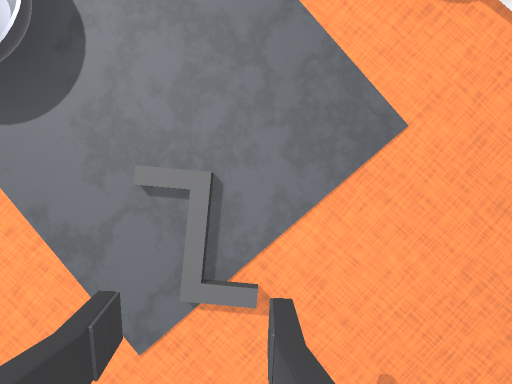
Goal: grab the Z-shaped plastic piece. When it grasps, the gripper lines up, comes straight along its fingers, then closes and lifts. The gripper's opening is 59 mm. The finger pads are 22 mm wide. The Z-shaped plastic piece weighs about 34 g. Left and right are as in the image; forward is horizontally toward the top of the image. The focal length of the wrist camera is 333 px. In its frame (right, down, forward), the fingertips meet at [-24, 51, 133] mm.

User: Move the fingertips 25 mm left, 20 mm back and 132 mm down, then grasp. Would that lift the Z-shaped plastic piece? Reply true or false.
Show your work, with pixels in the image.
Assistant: Open fingertips: [157, 283] and [231, 286]
Their height above the table: -3 mm
Way in: a finger hits the Z-shaped plastic piece at [241, 306].
Answer: false
